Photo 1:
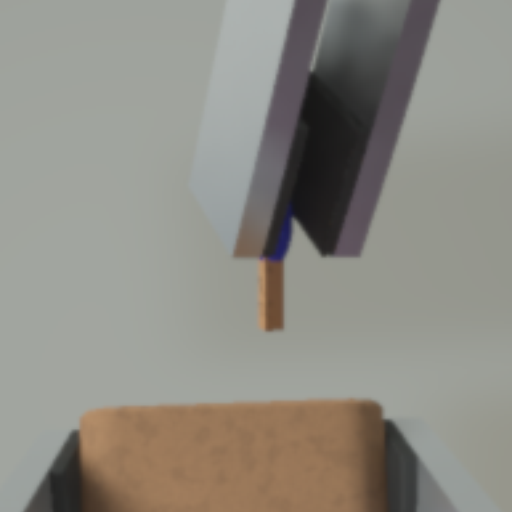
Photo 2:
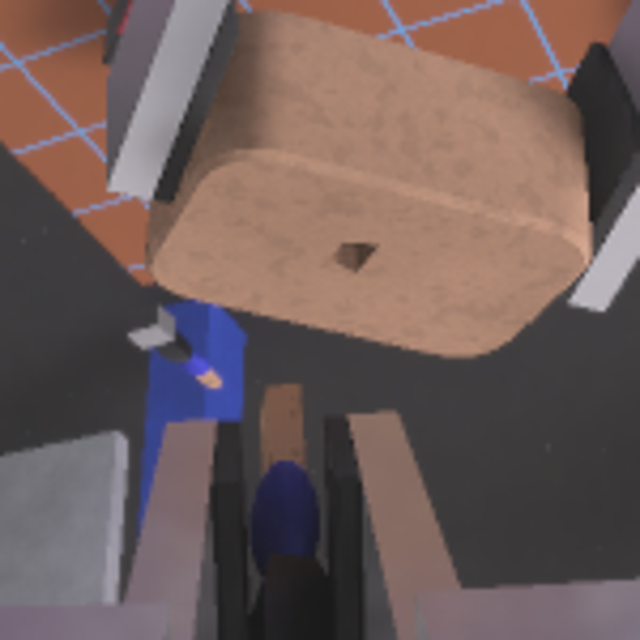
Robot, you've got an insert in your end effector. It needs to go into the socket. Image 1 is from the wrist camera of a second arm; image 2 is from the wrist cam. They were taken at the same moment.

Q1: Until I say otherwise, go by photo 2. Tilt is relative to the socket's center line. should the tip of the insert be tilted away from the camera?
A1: no
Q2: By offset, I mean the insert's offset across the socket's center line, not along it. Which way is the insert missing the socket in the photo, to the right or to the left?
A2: It's missing it to the left.
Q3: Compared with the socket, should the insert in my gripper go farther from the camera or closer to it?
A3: It should go closer to the camera.
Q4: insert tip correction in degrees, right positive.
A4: 5
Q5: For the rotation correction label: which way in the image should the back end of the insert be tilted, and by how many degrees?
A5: Left, 5°
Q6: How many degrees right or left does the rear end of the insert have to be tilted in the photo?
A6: 5° left.
